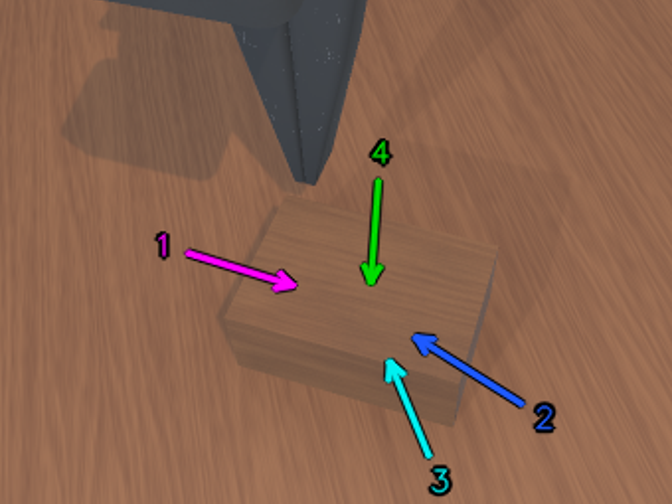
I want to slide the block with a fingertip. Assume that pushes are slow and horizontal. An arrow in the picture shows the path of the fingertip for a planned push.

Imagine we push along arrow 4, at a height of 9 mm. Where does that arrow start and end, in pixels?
From (378, 181) to (370, 282)

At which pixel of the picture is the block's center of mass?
(366, 306)

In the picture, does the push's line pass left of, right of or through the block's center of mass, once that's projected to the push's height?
Through it

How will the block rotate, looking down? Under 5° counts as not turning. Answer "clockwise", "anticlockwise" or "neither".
neither
